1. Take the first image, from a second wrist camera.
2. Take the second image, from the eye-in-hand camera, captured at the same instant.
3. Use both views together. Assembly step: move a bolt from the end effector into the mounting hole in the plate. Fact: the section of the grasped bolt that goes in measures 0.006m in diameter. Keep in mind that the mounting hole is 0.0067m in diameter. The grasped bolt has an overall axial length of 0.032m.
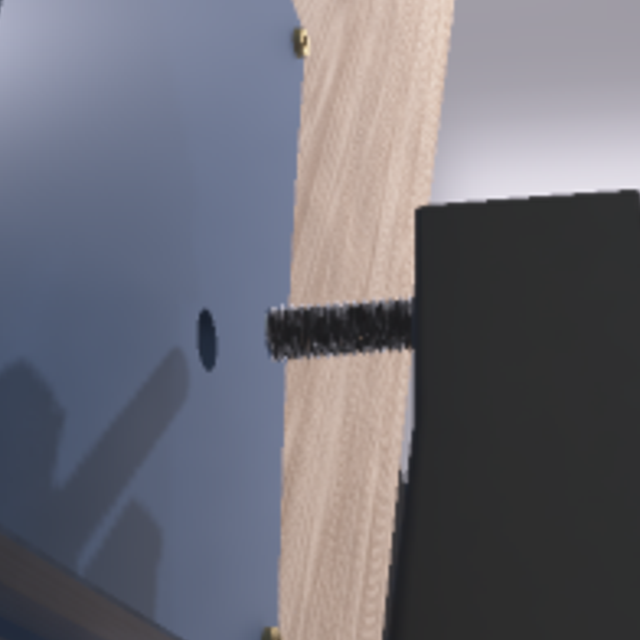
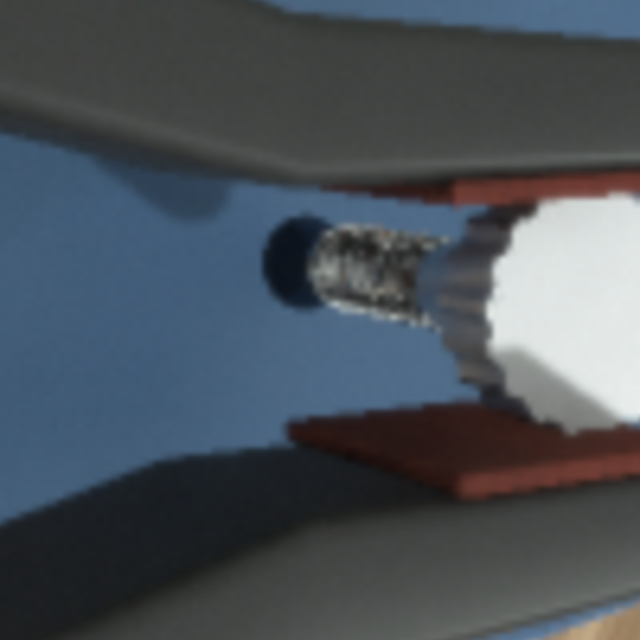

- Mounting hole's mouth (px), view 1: (207, 340)
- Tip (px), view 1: (270, 334)
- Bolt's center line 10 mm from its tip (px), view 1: (364, 327)
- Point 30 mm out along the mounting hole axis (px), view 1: (488, 319)
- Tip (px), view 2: (346, 266)
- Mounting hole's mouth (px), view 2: (305, 263)
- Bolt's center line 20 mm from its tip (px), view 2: (491, 292)
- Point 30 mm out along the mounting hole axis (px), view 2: (505, 286)
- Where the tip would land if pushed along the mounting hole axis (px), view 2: (305, 261)
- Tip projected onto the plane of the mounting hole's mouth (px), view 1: (207, 339)

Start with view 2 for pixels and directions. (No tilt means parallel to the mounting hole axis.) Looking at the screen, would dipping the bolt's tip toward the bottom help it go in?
Yes

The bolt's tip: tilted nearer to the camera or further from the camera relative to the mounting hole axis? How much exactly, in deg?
2 degrees nearer

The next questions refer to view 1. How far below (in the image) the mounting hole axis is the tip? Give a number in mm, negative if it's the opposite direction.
-0.1

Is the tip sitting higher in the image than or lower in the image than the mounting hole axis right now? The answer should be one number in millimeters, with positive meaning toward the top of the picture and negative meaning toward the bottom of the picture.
+0.1
